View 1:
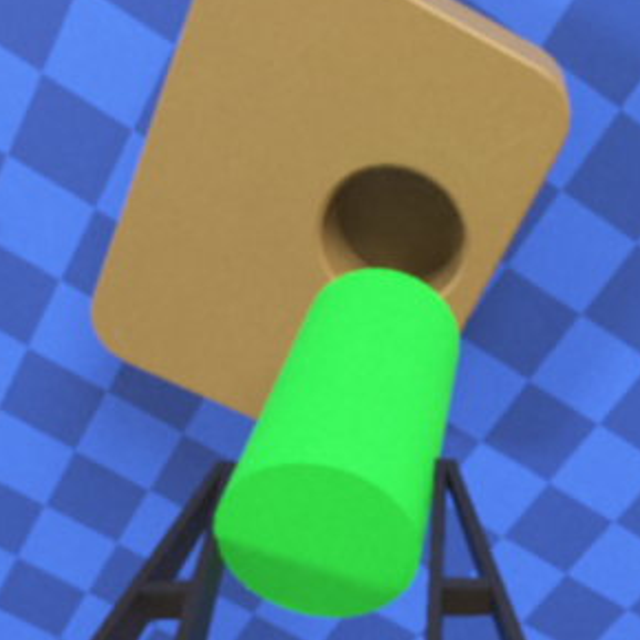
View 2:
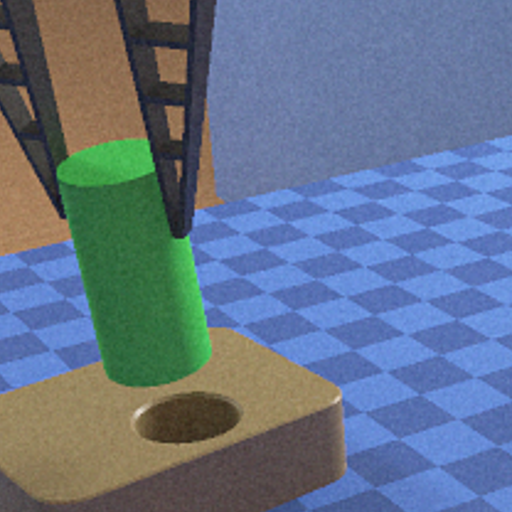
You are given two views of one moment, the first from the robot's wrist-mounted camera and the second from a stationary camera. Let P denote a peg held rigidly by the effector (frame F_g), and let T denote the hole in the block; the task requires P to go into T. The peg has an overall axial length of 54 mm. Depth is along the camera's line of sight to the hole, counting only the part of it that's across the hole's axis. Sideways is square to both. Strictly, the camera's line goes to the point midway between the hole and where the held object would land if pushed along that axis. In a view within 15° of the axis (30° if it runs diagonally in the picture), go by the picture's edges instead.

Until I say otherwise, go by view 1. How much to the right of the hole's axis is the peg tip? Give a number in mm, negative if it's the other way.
+4.4
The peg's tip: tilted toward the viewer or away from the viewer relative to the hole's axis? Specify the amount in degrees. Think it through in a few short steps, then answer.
If it were straight, the peg would be seen about 25° from end-on
It's seen about 32° from end-on
Its tail end leans 32 - 25 = 7° away from the viewer, so its tip points toward the viewer
Answer: 7° toward
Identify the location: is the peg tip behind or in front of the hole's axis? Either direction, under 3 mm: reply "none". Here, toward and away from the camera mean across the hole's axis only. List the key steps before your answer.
View 1: tip at (382, 339), hole at (392, 241)
View 2: tip at (158, 358), hole at (187, 416)
Let g be the gap along the axis, d the offset away from view 1's camera, and s the offset to the right in view 1
s ≈ 4.4 mm
In view 1 it looks 16.6 mm out along the axis: 0.34 g + 0.94 d - 0.03 s = 16.6
In view 2 it looks 15.4 mm out along the axis: 0.9 g - 0.25 d - 0.37 s = 15.4
Solving: g = 21.7 mm, d = 10.0 mm
Answer: behind
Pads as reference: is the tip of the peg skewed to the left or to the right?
right
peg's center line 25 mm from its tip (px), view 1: (356, 419)
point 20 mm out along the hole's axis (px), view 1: (377, 278)
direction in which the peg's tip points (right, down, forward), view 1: [0.07, -0.57, 0.82]
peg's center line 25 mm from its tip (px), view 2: (138, 271)
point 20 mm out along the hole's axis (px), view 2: (179, 348)
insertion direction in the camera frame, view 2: [0.06, 0.90, 0.42]
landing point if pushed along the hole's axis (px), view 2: (167, 435)
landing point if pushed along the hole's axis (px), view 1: (397, 294)
